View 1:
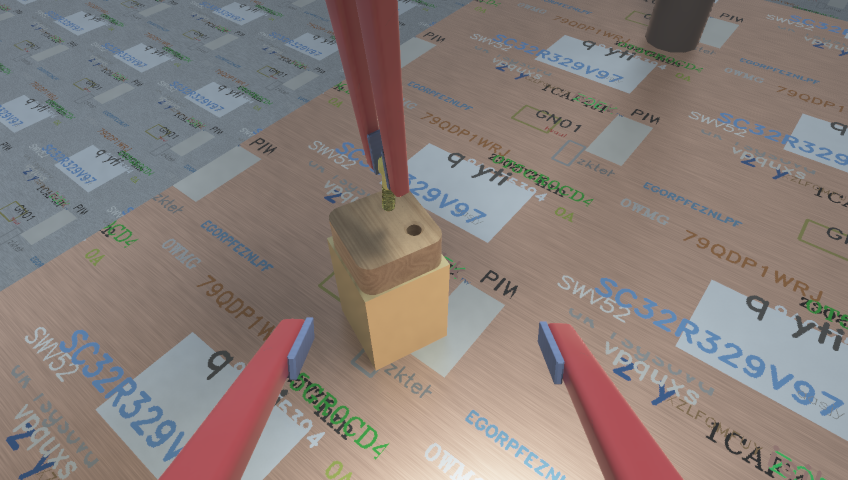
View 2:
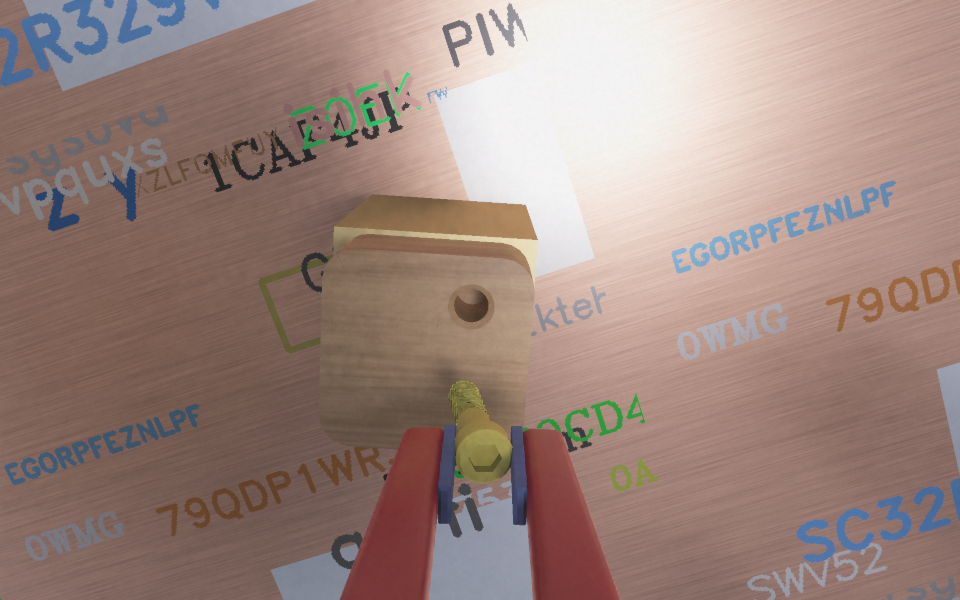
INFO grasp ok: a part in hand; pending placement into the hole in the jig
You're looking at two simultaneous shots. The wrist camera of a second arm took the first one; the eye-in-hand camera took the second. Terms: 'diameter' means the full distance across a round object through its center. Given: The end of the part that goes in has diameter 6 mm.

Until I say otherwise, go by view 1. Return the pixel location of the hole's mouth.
[414, 228]
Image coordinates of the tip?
[388, 206]
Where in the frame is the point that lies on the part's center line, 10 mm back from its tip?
[388, 191]
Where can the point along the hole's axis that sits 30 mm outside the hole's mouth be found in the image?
[412, 181]
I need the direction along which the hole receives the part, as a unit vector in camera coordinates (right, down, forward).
[0.01, 0.67, 0.74]
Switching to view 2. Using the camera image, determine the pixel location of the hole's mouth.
[471, 307]
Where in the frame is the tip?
[463, 394]
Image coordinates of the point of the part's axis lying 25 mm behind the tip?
[481, 447]
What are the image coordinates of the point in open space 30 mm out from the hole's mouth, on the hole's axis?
[467, 348]
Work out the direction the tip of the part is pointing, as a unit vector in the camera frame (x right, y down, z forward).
[-0.14, -0.23, 0.96]
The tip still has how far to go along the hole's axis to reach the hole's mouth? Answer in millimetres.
20 mm
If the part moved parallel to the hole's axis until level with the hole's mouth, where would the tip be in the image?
[466, 362]
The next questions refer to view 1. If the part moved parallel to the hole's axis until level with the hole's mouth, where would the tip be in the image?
[391, 237]
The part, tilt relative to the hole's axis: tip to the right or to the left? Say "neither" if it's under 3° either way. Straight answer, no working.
left
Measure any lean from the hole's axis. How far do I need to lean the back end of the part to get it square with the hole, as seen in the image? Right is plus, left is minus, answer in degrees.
-4°
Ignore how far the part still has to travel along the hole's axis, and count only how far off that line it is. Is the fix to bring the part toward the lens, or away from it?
Away from the lens, 5 mm.
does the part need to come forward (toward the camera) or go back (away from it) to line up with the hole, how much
back, 5 mm
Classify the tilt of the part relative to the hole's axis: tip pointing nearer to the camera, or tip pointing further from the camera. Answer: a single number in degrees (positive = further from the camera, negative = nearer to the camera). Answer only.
7
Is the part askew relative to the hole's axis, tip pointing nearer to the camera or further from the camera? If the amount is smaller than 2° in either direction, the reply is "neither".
further
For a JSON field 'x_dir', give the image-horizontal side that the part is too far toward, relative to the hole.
left
